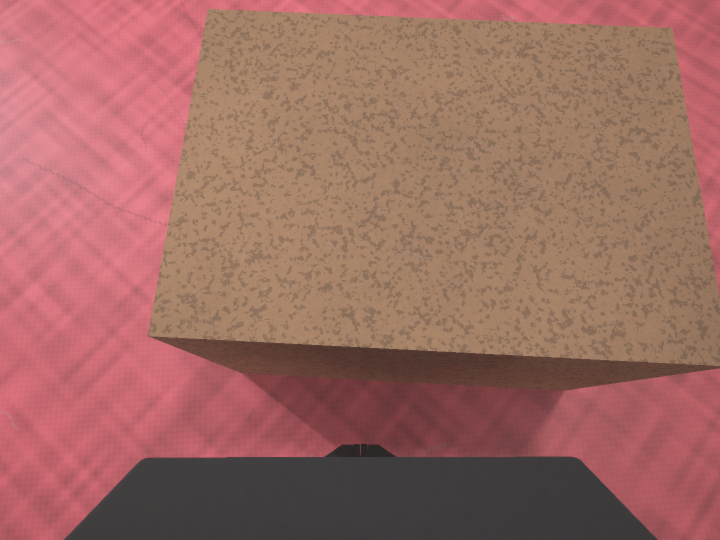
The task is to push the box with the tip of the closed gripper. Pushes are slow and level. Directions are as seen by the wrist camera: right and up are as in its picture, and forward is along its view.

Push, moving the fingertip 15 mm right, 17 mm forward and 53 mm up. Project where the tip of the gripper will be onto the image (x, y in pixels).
(405, 276)

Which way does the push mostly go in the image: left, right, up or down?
up

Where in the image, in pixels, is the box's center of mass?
(417, 232)

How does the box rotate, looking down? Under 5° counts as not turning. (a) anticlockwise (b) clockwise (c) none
c

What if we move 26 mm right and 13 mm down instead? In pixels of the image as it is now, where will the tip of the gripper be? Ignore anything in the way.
(445, 499)
